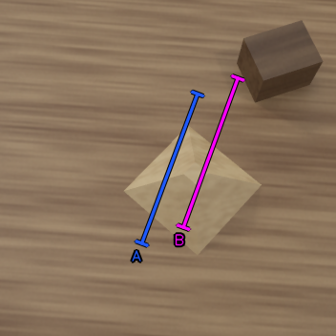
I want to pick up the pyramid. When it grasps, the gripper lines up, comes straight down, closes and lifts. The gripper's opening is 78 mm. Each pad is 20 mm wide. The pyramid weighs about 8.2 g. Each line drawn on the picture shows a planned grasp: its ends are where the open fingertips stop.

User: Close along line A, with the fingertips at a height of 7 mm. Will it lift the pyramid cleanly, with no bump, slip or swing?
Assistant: No.
